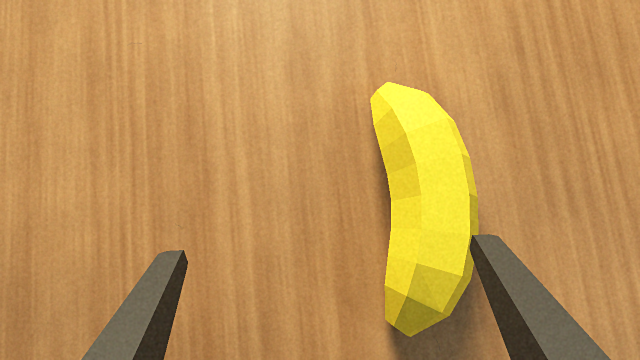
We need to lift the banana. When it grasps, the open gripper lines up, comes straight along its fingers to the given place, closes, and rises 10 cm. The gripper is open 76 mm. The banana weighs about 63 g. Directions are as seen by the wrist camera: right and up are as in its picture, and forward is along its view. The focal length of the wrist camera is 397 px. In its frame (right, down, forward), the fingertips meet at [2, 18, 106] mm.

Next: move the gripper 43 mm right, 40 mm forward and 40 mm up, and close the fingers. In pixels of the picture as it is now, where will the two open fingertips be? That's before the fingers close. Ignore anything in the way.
[338, 127] and [545, 115]

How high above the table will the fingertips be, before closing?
38 mm

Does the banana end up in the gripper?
No
